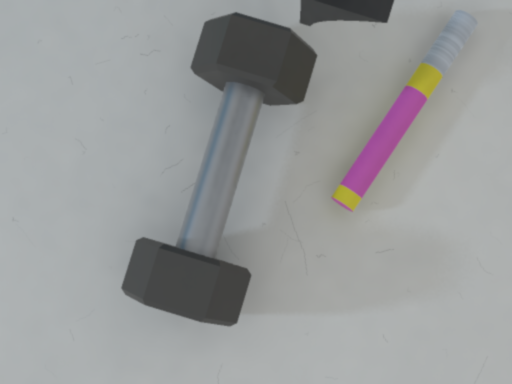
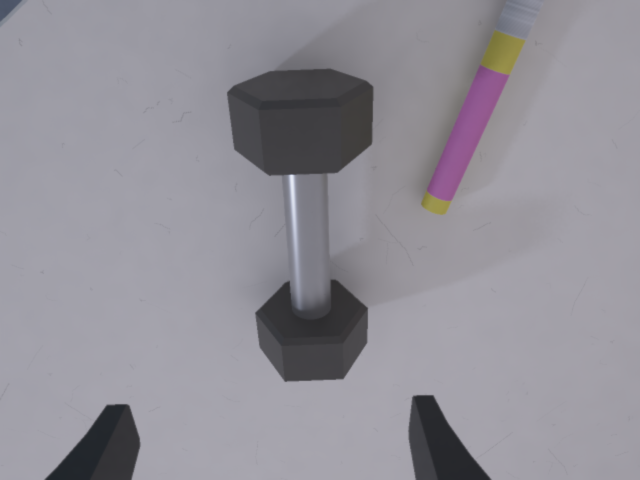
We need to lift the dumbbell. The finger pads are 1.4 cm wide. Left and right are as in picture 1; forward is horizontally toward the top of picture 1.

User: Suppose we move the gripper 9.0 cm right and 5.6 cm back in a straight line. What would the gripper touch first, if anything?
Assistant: Nothing
